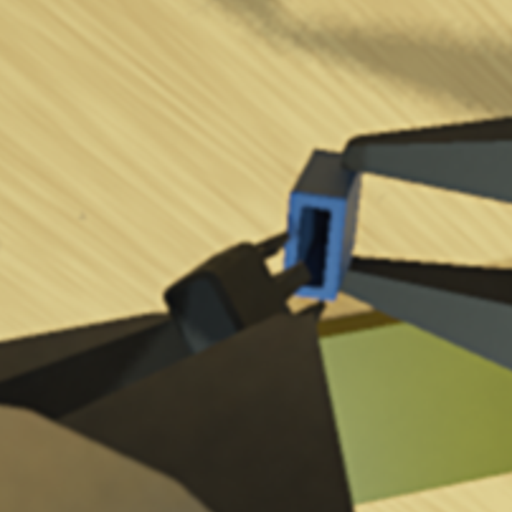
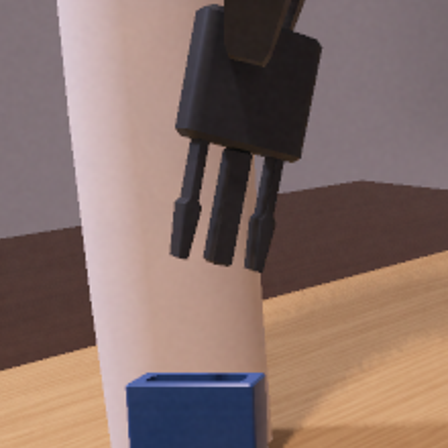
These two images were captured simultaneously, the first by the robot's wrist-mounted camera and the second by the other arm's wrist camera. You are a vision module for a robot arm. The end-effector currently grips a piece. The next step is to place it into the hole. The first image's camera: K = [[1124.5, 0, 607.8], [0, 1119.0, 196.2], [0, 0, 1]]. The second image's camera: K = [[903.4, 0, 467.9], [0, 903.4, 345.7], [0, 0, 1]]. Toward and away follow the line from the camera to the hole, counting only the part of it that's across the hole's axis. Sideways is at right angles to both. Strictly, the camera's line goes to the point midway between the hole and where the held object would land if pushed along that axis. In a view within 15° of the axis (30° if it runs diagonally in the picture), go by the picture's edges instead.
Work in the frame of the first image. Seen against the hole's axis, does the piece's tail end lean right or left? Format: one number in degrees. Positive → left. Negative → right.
7
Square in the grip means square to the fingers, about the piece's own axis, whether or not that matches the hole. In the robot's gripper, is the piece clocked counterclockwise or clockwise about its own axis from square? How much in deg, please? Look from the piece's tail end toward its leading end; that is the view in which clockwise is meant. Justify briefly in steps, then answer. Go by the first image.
Across its leading end, its midline runs from (273, 236) to (313, 313)
Square in the fingers, that would run from (292, 232) to (294, 317)
So it's rolled about 26° counterclockwise
Final answer: 26° counterclockwise
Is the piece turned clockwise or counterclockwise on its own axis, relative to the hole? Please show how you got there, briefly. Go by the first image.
Across its leading end, its midline runs from (273, 236) to (313, 313)
Matched to the hole, that would run from (299, 232) to (287, 316)
So it's rolled about 35° counterclockwise
Final answer: Counterclockwise
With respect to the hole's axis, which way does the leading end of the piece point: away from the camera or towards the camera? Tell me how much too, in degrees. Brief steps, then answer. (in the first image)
If it were straight, the piece would be seen about 29° from end-on
It's seen about 19° from end-on
Its tail end leans 29 - 19 = 10° towards the camera, so its leading end points away from the camera
Final answer: 10° away
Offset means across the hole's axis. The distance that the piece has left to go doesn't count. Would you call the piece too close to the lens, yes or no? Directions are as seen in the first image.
Yes
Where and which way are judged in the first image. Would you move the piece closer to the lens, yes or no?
No
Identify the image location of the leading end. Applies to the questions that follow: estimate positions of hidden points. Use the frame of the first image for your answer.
(293, 274)
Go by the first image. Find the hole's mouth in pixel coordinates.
(312, 248)
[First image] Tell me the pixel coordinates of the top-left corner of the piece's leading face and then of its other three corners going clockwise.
(258, 242), (287, 229), (327, 306), (299, 319)
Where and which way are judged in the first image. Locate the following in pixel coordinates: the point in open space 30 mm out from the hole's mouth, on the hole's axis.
(277, 326)
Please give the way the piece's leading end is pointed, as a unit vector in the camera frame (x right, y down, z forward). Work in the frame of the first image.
[-0.03, -0.17, 0.99]
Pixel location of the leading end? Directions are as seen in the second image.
(216, 263)
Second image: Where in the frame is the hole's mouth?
(197, 378)
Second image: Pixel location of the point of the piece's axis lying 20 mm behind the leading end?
(238, 147)
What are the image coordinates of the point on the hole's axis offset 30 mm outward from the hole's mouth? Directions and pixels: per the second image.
(188, 203)
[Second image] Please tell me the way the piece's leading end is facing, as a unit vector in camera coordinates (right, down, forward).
[-0.21, 0.97, 0.10]
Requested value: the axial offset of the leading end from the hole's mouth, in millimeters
19.8
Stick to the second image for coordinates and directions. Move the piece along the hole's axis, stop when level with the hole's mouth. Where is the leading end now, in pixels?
(222, 378)
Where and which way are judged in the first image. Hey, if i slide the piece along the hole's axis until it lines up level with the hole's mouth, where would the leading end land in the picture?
(315, 227)
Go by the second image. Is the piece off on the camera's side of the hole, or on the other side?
the camera's side
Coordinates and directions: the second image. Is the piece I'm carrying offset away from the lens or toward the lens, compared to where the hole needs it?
It's offset toward the lens.
